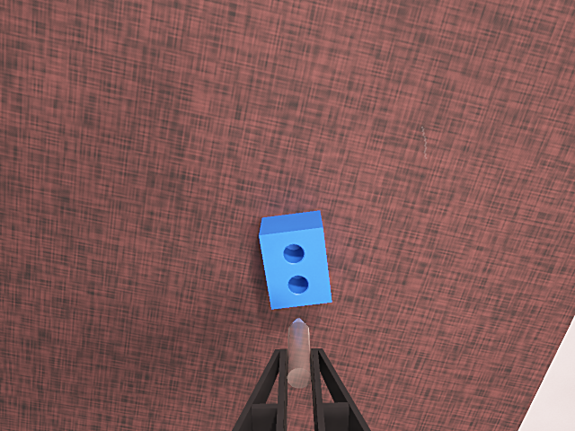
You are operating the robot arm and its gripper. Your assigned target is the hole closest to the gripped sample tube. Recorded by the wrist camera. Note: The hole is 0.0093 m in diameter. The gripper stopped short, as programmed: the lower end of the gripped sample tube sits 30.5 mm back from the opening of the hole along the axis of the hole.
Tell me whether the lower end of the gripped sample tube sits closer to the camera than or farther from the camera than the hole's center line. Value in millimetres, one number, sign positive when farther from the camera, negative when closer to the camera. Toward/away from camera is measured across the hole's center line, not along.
-1
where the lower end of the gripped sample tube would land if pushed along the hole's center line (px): (297, 284)
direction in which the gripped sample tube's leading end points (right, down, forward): [0.00, -0.34, 0.94]
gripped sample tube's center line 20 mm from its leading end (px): (299, 351)
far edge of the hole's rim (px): (298, 294)
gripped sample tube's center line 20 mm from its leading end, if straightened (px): (299, 351)
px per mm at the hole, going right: 2.2

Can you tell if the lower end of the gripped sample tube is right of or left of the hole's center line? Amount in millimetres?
0 mm
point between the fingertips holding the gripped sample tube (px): (299, 357)
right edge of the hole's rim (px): (308, 285)

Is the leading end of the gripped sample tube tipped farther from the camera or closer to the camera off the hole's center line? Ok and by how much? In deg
0.1 degrees closer
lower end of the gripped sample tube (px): (298, 320)
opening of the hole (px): (298, 285)
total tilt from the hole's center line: 0.3 degrees
